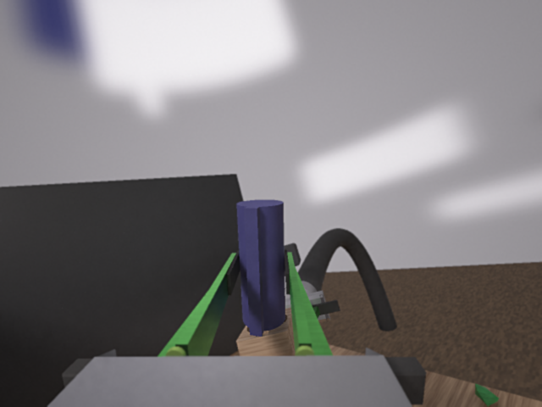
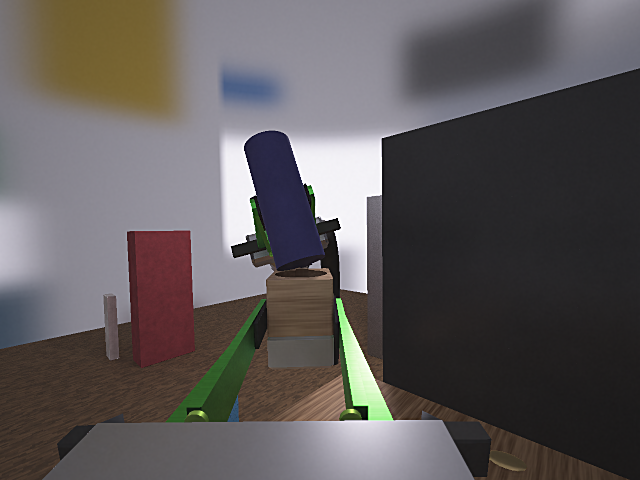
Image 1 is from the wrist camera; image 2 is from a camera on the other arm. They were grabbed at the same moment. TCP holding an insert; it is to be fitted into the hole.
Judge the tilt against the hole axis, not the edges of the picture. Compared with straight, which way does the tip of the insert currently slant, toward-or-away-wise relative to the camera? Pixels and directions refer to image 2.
Toward the camera
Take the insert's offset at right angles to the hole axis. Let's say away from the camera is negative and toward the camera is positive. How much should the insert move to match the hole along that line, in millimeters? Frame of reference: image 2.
+3.2 mm
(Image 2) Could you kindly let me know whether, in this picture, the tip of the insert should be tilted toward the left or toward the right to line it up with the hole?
The tip should be tilted toward the left.
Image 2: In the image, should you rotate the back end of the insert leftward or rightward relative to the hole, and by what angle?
Rightward, 15°
